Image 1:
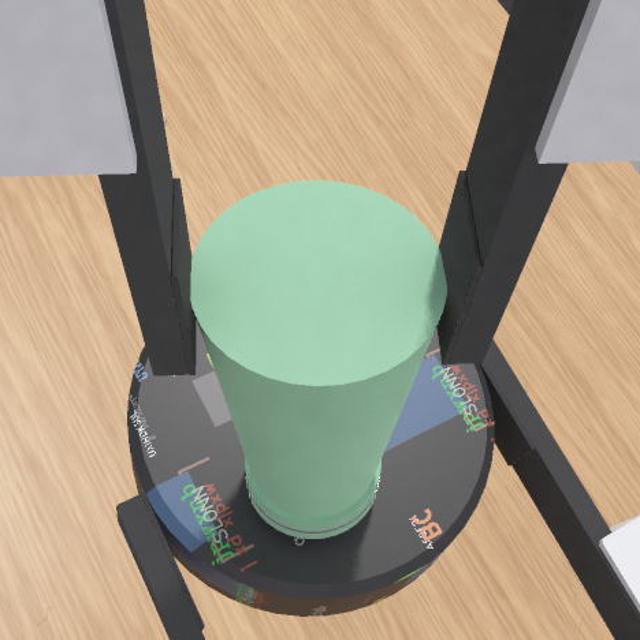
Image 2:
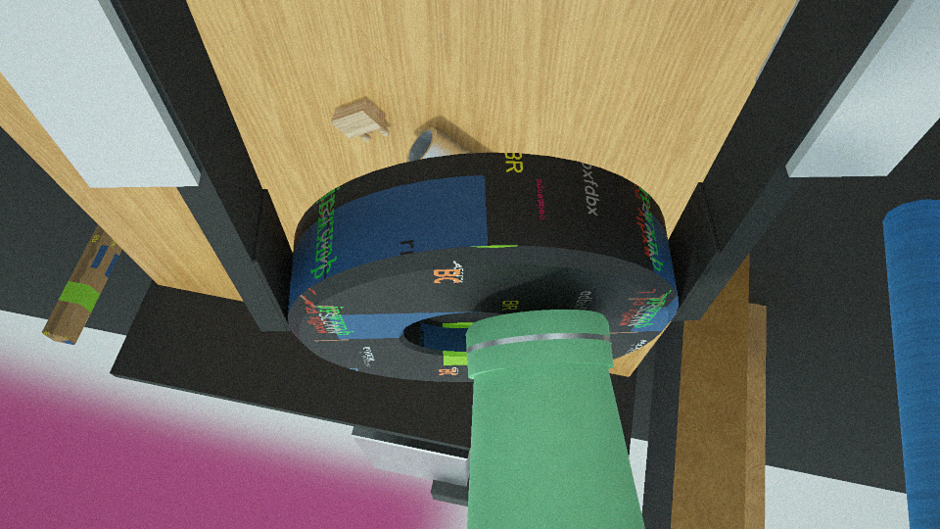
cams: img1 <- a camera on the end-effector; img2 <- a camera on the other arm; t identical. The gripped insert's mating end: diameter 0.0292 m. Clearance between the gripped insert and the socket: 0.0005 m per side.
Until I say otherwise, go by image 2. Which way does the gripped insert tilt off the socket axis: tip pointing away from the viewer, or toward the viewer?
toward

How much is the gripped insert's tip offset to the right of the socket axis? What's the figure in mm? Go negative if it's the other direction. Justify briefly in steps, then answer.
Tip at (536, 323), socket at (470, 336)
Gap along the axis ≈ 2.3 mm
Pushed straight in, it lands at (535, 312)
Its miss has a component of 66.1 px to the right
Scale that way ≈ 4.61 px/mm
Offset = 66.1 / 4.61 = 14.3 mm
=> 14.3

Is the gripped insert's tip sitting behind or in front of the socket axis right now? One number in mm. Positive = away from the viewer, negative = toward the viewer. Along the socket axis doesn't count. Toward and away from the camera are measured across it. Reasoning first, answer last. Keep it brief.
Image 2: tip at (536, 323), socket at (470, 336)
Image 1: tip at (312, 478), socket at (329, 401)
Let g be the gap along the axis, d the offset away from image 2's camera, and s the offset to the right in image 2
s ≈ 14.3 mm
In image 2 it looks -2.2 mm out along the axis: 0.95 g + 0.3 d - 0.02 s = -2.2
In image 1 it looks 1.7 mm across the axis (right is positive): -0.78 d - 0.63 s = 1.7
Solving: g = 2.3 mm, d = -13.7 mm
=> -13.7

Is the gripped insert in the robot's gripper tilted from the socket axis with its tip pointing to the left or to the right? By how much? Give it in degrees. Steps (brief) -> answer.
Tip at (536, 323)
30 mm back along its center line: (549, 476)
If it were straight, that would be at (548, 475)
The difference has a component of 2.9 px to the right
At about 5.26 px/mm, that's 2.9 / 5.26 = 0.6 mm
Its back end leans asin(0.6 / 30) = 1° that way, so its tip points to the left
=> left, 1 degree
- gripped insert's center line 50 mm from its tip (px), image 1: (316, 356)
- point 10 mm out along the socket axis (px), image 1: (335, 384)
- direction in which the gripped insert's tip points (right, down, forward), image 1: [-0.03, 0.62, 0.79]
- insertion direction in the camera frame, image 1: [-0.13, 0.52, 0.85]
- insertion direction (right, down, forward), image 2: [-0.04, -0.91, 0.41]
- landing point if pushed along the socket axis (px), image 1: (311, 481)
